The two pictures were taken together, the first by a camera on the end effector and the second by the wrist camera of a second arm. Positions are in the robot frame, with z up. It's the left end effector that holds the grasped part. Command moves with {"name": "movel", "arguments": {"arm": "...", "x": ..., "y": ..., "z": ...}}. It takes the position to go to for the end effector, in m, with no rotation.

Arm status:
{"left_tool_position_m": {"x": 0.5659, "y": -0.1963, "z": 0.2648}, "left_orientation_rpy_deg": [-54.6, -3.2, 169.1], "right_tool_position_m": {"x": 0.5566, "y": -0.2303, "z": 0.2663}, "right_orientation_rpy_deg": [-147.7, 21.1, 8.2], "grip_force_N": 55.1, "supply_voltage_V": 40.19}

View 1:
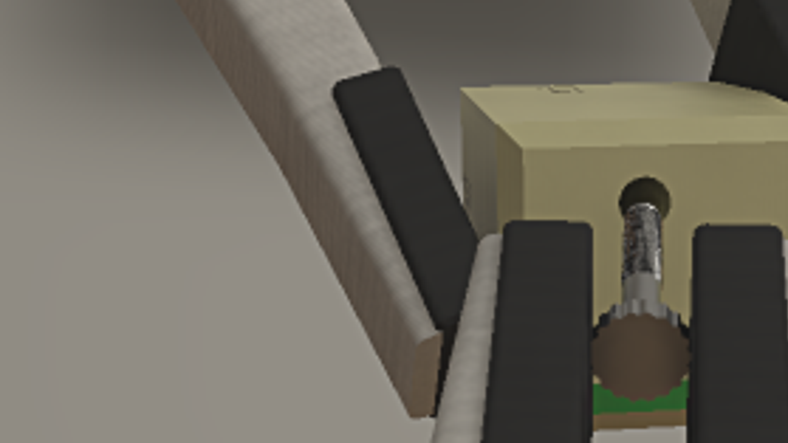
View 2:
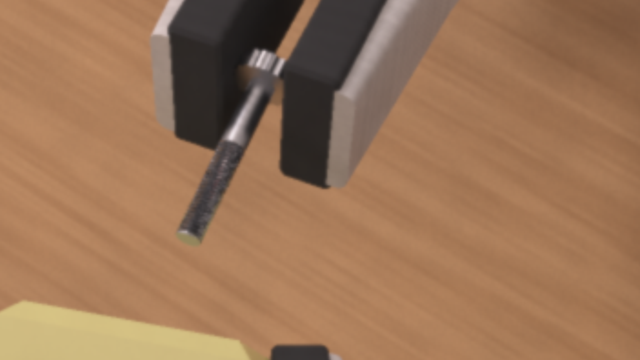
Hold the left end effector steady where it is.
{"name": "movel", "arguments": {"arm": "left", "x": 0.5659, "y": -0.1963, "z": 0.2648}}
